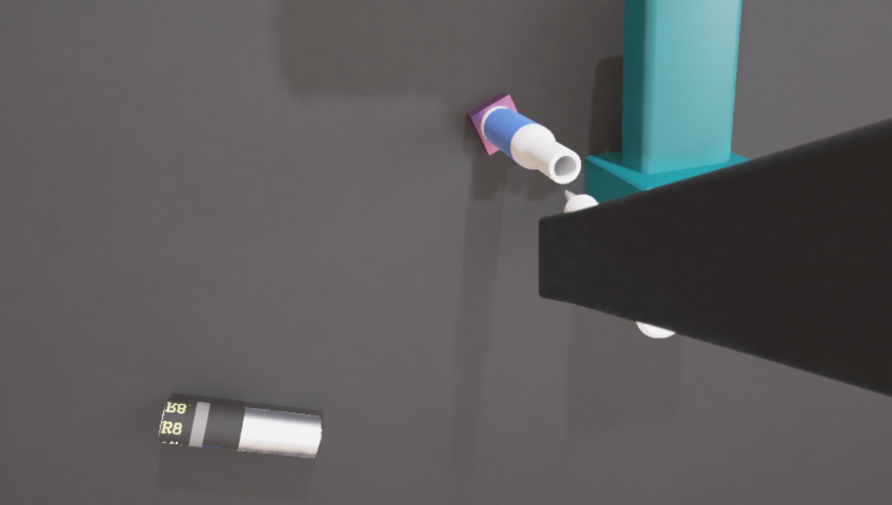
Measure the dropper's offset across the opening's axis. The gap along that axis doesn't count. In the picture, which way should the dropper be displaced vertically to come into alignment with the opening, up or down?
Up
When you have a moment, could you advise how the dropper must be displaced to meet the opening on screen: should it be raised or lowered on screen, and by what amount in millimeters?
Raised, 7.5 mm
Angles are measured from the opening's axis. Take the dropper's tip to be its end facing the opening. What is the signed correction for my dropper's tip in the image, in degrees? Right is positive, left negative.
-11°
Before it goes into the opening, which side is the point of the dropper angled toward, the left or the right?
It's angled toward the right.
